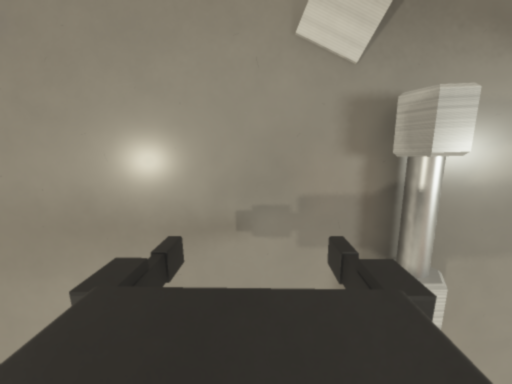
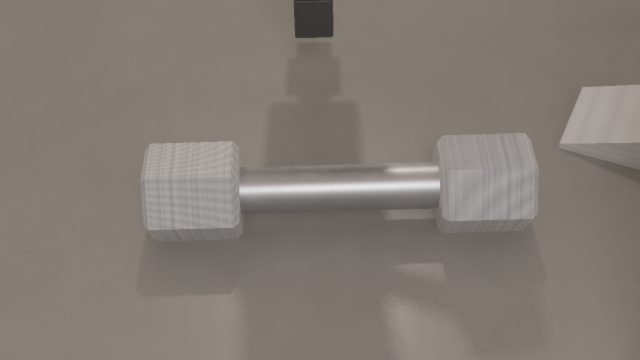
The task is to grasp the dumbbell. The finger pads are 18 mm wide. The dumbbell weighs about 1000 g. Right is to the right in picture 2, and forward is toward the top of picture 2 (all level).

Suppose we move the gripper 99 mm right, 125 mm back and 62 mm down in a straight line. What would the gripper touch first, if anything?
The dumbbell
